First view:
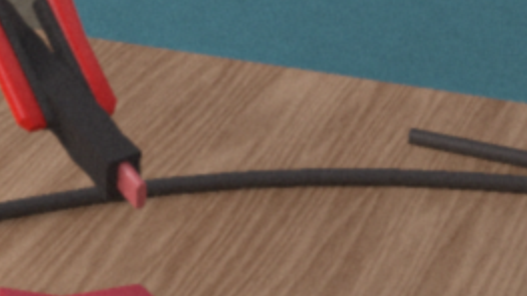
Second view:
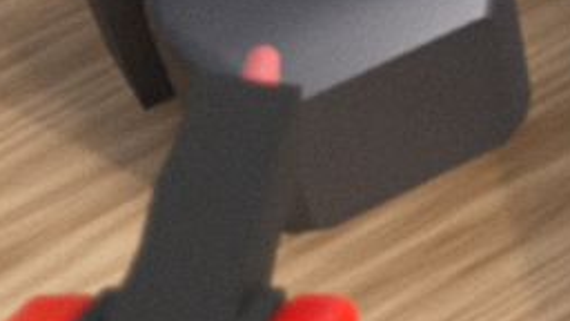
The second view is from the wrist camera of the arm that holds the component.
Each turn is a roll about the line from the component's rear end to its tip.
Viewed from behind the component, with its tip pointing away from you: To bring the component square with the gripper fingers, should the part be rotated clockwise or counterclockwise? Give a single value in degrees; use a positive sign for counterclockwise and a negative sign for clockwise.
10
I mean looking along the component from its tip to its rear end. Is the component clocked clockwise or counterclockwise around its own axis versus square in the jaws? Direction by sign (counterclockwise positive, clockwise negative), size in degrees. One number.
10
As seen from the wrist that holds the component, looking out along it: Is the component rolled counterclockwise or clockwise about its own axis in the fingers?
clockwise
